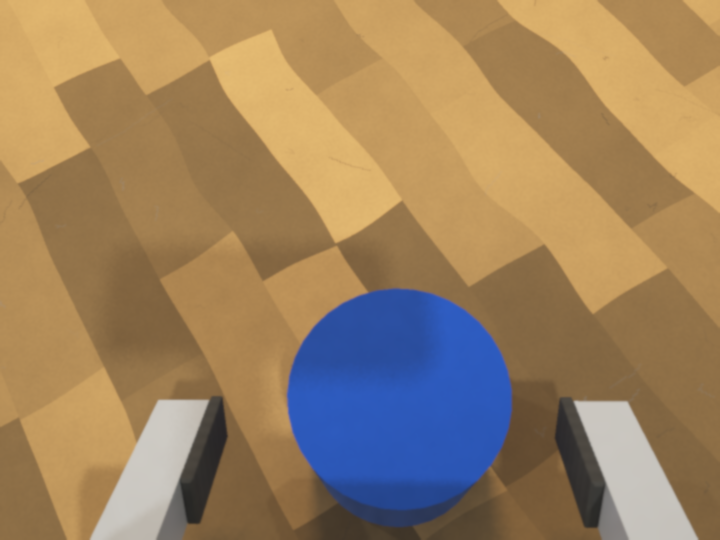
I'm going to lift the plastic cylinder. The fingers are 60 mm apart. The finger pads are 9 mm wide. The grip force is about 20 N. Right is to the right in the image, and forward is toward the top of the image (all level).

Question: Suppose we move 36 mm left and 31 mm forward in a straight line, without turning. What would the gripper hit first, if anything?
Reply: The plastic cylinder
